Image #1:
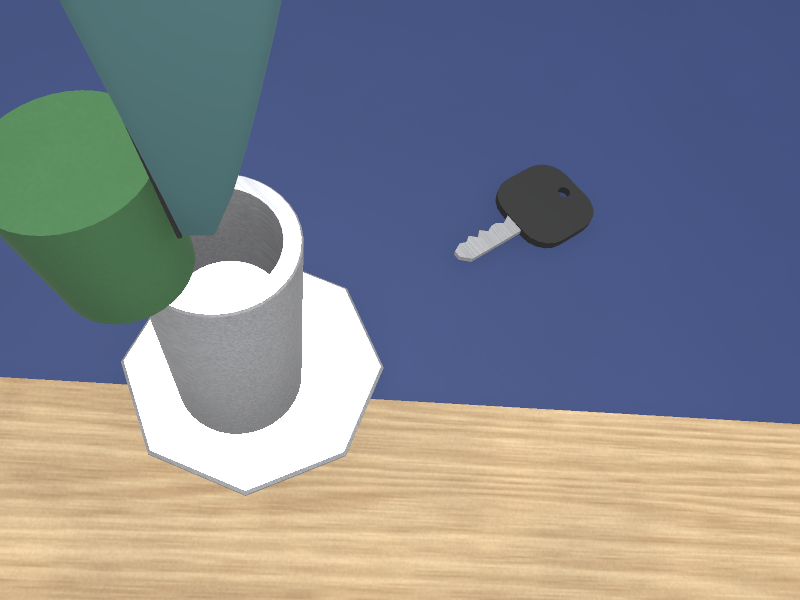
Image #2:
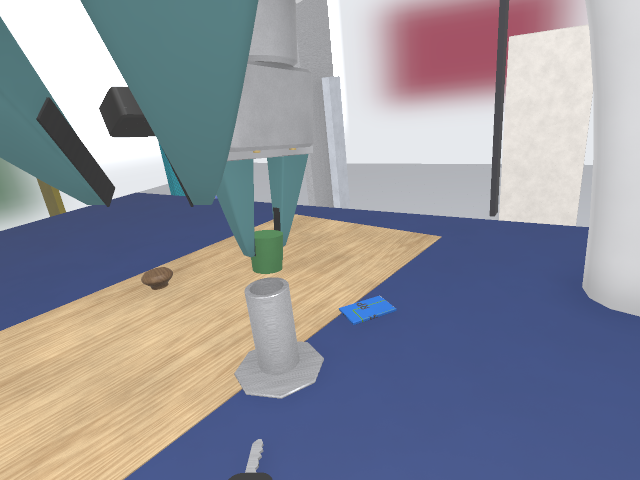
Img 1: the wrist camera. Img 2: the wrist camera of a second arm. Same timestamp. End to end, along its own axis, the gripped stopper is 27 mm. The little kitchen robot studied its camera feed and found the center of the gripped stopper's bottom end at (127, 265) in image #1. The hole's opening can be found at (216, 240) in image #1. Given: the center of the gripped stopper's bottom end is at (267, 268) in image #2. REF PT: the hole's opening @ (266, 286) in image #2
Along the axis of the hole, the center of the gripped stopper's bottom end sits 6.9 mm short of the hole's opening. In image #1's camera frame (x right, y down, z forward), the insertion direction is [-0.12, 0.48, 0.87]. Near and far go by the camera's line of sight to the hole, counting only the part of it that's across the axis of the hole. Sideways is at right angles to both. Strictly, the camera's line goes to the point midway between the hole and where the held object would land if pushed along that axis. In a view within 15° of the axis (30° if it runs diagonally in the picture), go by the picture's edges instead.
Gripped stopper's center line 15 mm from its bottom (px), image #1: (95, 212)
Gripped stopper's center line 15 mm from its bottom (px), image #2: (266, 249)
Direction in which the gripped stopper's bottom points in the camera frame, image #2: [0.02, 0.96, 0.27]
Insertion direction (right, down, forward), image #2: [0.10, 0.93, 0.35]
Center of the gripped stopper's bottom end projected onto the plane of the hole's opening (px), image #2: (269, 276)
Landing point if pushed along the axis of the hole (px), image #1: (135, 285)
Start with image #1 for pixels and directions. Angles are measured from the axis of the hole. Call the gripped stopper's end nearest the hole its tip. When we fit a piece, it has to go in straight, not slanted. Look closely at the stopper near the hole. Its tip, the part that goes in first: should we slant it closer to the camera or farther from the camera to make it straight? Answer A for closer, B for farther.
B
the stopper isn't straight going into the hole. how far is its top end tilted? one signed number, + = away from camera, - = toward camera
+3°
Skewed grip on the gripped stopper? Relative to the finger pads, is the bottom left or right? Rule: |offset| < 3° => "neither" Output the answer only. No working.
neither
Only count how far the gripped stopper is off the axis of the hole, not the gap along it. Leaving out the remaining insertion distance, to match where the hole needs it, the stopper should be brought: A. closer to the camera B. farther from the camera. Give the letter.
B
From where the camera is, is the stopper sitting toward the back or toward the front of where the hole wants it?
front
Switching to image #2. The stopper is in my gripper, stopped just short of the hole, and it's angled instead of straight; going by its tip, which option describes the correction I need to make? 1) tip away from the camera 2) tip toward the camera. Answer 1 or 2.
1
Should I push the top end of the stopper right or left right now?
Left
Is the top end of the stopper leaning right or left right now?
Right
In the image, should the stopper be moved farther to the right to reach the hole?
No
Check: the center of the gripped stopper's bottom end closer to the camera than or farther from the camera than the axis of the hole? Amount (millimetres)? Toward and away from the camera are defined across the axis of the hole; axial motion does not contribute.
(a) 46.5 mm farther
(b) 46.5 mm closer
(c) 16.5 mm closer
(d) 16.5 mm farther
d
